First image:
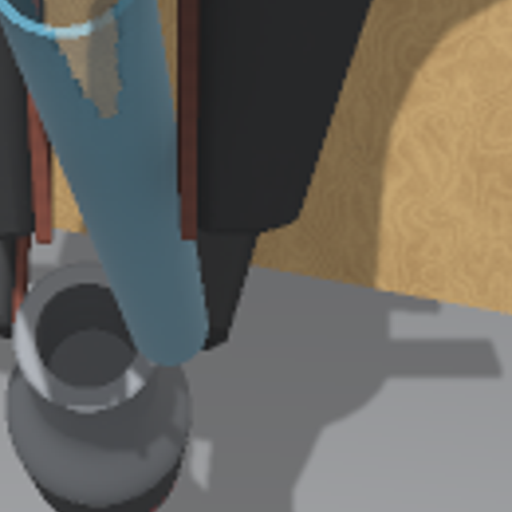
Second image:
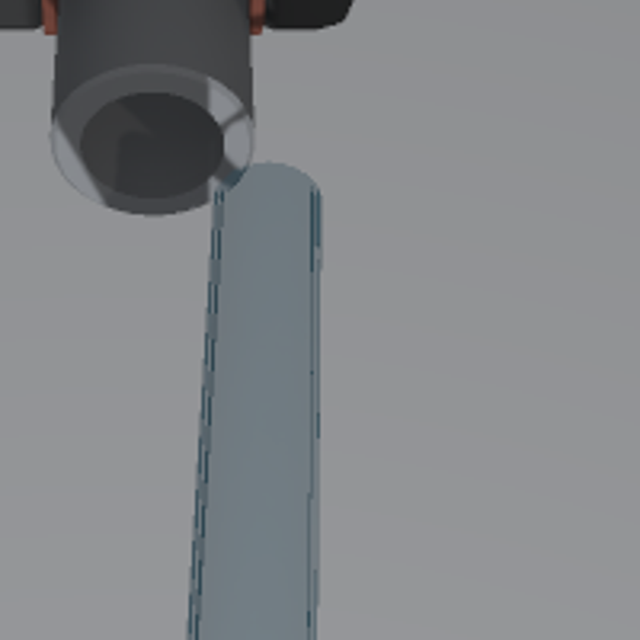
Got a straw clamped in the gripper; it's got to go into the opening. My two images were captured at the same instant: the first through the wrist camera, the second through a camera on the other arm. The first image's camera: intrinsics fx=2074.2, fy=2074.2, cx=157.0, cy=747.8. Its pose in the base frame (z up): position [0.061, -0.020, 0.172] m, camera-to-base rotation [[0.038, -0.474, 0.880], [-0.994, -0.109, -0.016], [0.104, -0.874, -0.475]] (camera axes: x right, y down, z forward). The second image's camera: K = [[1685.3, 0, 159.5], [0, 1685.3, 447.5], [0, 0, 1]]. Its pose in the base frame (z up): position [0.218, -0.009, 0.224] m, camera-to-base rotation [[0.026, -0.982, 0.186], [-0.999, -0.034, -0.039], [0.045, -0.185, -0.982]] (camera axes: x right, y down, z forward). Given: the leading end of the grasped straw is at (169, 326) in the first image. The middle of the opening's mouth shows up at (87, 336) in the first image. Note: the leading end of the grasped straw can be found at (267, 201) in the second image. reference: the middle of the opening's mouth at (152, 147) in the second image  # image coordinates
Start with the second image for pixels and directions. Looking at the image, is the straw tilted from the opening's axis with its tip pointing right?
yes
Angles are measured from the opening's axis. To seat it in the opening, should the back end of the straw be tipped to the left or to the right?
right
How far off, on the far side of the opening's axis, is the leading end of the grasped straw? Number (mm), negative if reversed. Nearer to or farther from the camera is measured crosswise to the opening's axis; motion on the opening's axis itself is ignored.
-0.2
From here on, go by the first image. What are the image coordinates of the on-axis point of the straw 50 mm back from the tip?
(140, 222)
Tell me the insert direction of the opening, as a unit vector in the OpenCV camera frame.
[-0.01, -0.05, 1.00]
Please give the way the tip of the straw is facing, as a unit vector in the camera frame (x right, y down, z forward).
[0.05, -0.05, 1.00]
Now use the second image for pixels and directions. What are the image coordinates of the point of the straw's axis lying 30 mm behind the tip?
(254, 565)
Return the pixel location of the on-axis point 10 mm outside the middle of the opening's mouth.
(151, 248)
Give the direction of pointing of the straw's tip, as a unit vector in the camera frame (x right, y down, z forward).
[0.06, -0.81, 0.59]
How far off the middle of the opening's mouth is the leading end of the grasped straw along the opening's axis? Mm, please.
5.9 mm
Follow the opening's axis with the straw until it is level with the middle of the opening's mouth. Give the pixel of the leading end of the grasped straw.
(264, 142)
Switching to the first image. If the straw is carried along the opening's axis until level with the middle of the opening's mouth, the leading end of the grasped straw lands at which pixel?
(168, 335)
